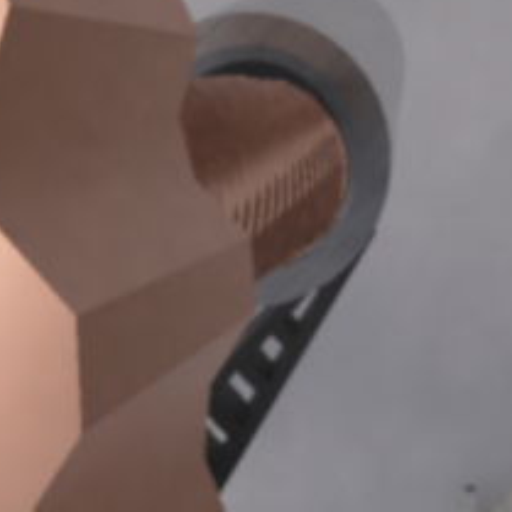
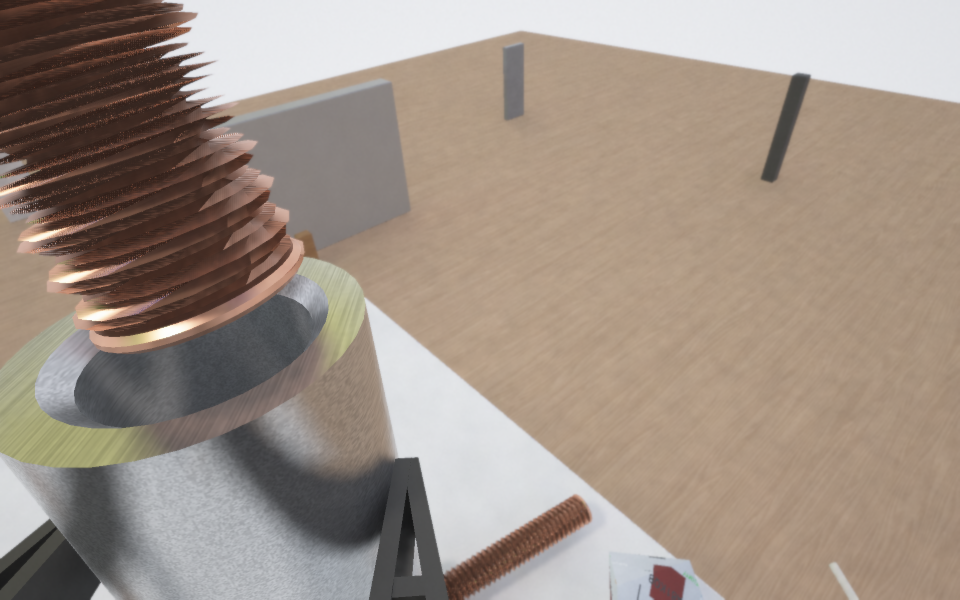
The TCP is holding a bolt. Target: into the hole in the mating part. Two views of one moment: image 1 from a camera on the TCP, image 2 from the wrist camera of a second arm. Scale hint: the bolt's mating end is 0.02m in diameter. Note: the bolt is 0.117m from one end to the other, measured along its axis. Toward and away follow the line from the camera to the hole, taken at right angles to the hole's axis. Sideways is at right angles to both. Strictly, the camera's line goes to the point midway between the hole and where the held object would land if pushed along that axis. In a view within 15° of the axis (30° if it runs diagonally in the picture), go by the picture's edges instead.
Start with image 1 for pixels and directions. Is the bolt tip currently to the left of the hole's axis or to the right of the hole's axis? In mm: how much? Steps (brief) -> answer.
Tip at (262, 170), hole at (247, 158)
Gap along the axis ≈ 3.4 mm
Pushed straight in, it lands at (266, 164)
Its miss has a component of 18.6 px right
Scale that way ≈ 8.79 px/mm
Offset = 18.6 / 8.79 = 2.1 mm
Final answer: right, 2.1 mm

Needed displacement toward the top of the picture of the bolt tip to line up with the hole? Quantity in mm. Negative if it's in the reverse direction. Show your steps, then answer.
Tip at (262, 170), hole at (247, 158)
Gap along the axis ≈ 3.4 mm
Pushed straight in, it lands at (266, 164)
Its miss has a component of 6.4 px toward the bottom of the picture
Scale that way ≈ 9.04 px/mm
Offset = 6.4 / 9.04 = 0.7 mm
Final answer: 0.7

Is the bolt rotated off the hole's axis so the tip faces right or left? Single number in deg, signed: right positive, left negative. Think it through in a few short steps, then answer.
Tip at (262, 170)
30 mm back along its center line: (183, 190)
If it were straight, that would be at (216, 244)
The difference has a component of 34.6 px left
At about 11.39 px/mm, that's 34.6 / 11.39 = 3.0 mm
Its back end leans asin(3.0 / 30) = 6° that way, so its tip points right
Final answer: 6

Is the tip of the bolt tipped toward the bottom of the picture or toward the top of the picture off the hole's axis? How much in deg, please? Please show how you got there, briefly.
Tip at (262, 170)
30 mm back along its center line: (183, 190)
If it were straight, that would be at (216, 244)
The difference has a component of 52.0 px toward the top of the picture
At about 11.79 px/mm, that's 52.0 / 11.79 = 4.4 mm
Its back end leans asin(4.4 / 30) = 8° that way, so its tip points toward the bottom of the picture
Final answer: down, 8°
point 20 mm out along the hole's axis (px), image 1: (218, 199)
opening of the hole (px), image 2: (194, 331)
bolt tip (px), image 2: (207, 294)
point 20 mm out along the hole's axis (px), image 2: (101, 116)
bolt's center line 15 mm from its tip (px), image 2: (114, 137)
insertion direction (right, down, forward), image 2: [0.06, 0.85, 0.52]
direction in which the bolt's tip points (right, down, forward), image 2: [0.24, 0.84, 0.49]
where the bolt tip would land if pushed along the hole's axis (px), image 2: (219, 324)
